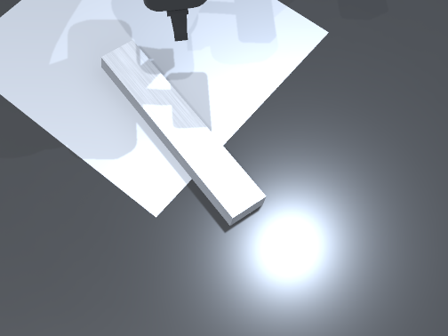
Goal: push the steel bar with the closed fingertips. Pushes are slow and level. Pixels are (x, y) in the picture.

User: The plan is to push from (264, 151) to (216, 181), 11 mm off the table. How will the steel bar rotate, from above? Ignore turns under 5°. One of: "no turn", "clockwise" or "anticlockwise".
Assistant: clockwise
